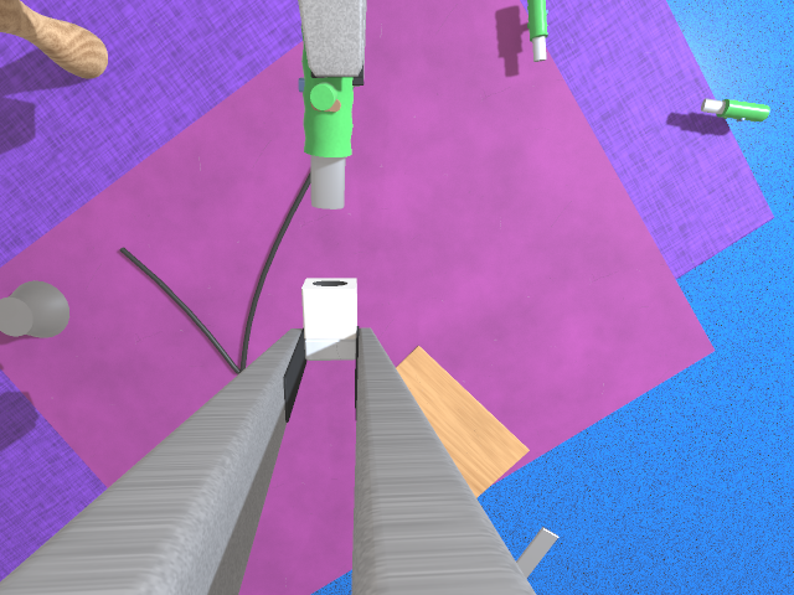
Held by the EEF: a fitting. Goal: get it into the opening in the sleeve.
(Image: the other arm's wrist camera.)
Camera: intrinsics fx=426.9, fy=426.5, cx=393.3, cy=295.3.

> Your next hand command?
Tilt the fitting's rear end 2 deg left and 10 deg away from the camera, pivoting on its leading end. Then slide it straight in.
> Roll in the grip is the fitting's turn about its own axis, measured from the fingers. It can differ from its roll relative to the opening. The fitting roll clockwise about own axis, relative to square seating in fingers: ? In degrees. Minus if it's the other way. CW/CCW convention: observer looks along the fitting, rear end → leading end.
0
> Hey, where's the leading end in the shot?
(327, 206)
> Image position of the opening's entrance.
(330, 283)
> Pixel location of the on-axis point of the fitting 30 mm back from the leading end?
(328, 91)
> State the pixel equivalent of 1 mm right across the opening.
3.3
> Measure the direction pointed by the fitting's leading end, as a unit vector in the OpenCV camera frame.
[-0.08, 0.87, 0.49]
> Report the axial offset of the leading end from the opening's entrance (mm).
23 mm
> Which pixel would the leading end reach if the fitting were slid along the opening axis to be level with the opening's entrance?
(330, 283)
